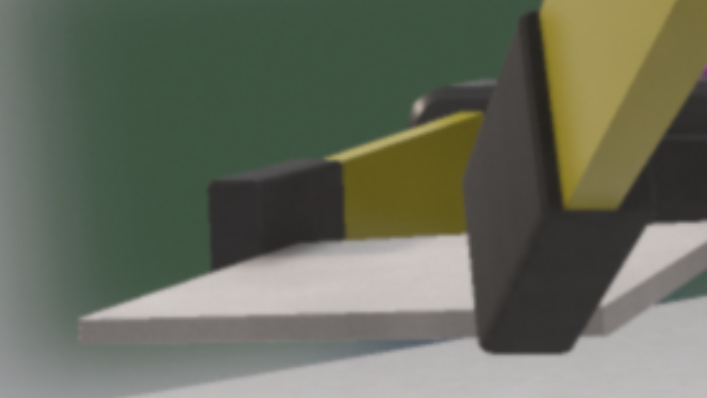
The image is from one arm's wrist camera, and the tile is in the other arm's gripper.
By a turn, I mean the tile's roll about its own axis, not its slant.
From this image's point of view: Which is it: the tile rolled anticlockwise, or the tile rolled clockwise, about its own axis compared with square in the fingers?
anticlockwise
